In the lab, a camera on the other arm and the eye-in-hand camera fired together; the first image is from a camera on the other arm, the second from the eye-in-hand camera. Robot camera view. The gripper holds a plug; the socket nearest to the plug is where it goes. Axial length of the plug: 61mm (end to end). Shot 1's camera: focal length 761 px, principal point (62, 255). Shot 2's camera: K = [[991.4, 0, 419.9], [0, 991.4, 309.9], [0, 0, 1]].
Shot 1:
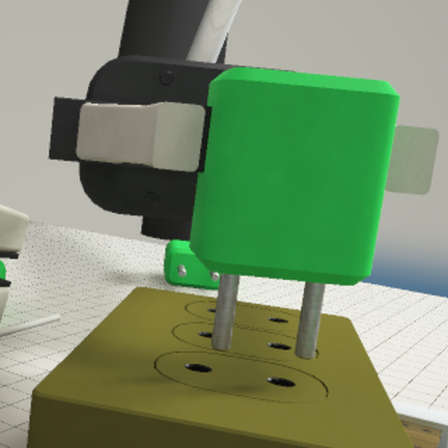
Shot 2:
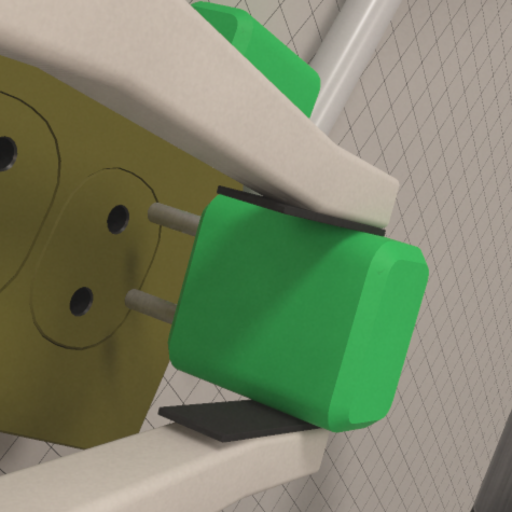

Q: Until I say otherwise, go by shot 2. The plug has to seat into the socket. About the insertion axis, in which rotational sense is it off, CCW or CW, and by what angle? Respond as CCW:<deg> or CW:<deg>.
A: CCW:14
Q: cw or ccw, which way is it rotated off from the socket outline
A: ccw
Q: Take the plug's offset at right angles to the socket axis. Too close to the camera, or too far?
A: Too far.
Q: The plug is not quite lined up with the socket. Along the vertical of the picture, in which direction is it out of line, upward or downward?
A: Upward
